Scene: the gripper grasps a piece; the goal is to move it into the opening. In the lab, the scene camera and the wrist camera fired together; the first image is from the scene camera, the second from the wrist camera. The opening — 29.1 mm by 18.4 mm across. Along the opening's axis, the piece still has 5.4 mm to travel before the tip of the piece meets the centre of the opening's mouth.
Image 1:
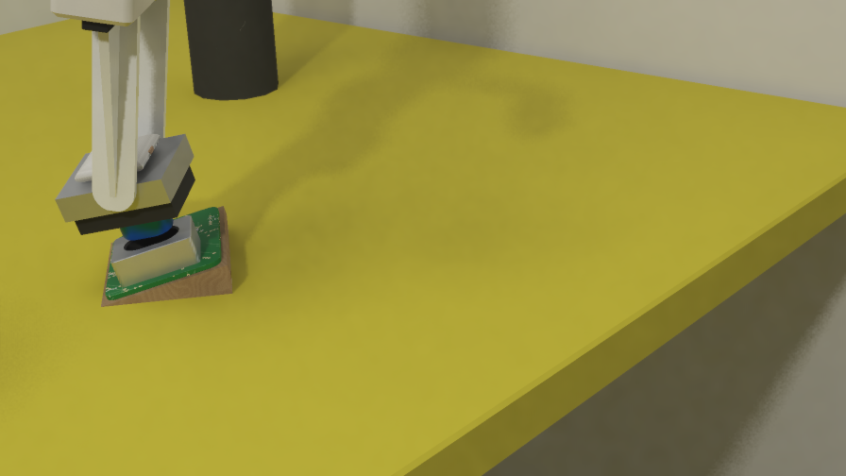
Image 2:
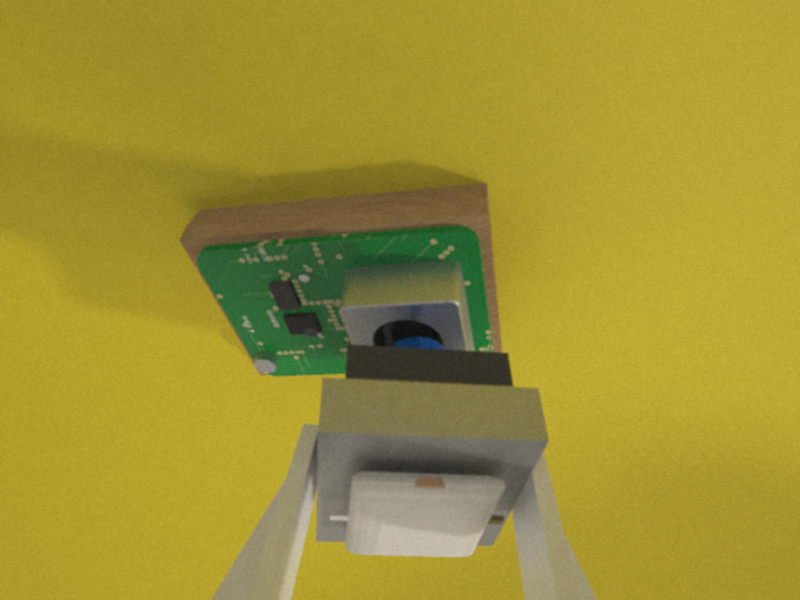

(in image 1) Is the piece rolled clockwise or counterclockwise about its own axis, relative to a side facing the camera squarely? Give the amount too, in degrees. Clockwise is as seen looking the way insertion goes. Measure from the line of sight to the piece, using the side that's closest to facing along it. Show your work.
Across its tip, its midline runs from [125, 234] to [172, 225]
Square to the camera, that would run from [124, 239] to [172, 220]
So it's rolled about 26° clockwise
Answer: clockwise, 26°
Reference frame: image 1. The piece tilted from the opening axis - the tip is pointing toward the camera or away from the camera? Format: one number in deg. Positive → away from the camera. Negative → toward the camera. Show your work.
If it were straight, the piece would be seen about 71° from end-on
It's seen about 65° from end-on
Its back end leans 71 - 65 = 6° toward the camera, so its tip points away from the camera
Answer: 6
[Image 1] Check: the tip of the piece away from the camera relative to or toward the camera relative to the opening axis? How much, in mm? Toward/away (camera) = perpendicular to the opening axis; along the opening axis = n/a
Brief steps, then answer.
Image 1: tip at [148, 229], opening at [151, 238]
Image 2: tip at [413, 367], opening at [410, 353]
Let g be the gap along the axis, d the offset away from image 1's camera, and s the offset to the right in image 1
s ≈ 0.4 mm
In image 1 it looks 4.6 mm out along the axis: 0.94 g + 0.34 d = 4.6
In image 2 it looks 1.1 mm across the axis (right is positive): -0.92 d - 0.38 s = 1.1
Solving: g = 5.4 mm, d = -1.4 mm
Answer: toward, 1.4 mm
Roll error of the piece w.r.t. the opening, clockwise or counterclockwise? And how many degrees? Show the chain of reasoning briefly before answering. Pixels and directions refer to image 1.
Across its tip, its midline runs from [125, 234] to [172, 225]
Matched to the opening, that would run from [124, 237] to [173, 222]
So it's rolled about 16° clockwise
Answer: clockwise, 16°
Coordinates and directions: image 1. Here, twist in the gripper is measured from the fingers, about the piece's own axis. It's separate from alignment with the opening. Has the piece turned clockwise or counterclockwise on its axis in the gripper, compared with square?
clockwise
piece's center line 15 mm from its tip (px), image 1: [138, 206]
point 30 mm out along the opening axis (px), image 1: [130, 188]
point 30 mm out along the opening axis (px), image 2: [402, 445]
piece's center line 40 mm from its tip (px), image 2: [418, 499]
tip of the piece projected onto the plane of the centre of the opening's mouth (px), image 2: [414, 351]
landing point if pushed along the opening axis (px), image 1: [152, 238]
